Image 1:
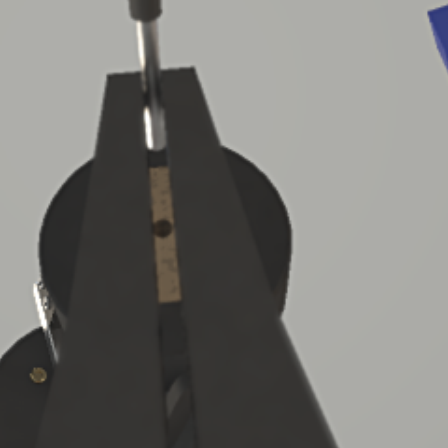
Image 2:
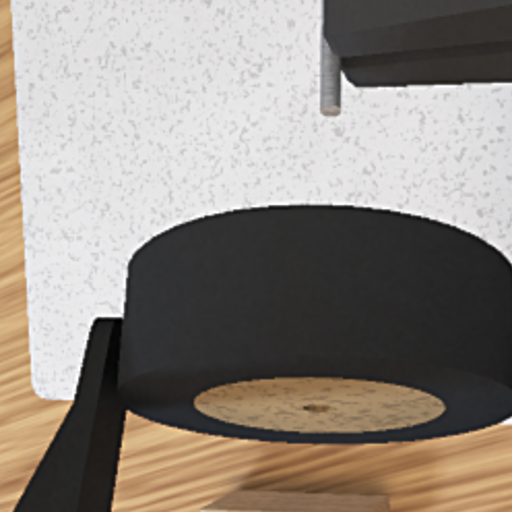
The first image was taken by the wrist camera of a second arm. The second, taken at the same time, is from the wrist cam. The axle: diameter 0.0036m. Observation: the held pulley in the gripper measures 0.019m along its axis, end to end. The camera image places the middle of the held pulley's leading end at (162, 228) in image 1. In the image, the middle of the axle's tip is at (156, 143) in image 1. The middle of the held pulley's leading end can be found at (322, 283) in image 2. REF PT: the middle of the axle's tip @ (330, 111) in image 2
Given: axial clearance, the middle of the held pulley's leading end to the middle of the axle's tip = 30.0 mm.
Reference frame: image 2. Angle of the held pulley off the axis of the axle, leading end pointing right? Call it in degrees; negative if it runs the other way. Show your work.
Leading end at (322, 283)
10 mm back along its center line: (321, 346)
If it were straight, that would be at (322, 345)
The difference has a component of 1.1 px left
At about 6.72 px/mm, that's 1.1 / 6.72 = 0.2 mm
Its rear end leans asin(0.2 / 10) = 1° that way, so its leading end points right
So: 1
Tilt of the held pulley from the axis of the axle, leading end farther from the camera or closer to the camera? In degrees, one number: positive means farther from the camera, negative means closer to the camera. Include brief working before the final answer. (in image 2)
If it were straight, the held pulley would be seen about 68° from end-on
It's seen about 70° from end-on
Its rear end leans 70 - 68 = 2° farther from the camera, so its leading end points closer to the camera
So: -2
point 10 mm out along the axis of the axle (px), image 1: (159, 176)
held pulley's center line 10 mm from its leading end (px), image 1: (165, 251)
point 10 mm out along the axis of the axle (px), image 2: (330, 166)
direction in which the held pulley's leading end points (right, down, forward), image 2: [0.02, -0.96, 0.29]
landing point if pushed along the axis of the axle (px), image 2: (323, 111)
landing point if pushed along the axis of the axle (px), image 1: (154, 139)
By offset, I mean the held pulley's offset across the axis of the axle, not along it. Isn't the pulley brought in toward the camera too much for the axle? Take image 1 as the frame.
No
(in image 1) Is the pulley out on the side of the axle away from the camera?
Yes
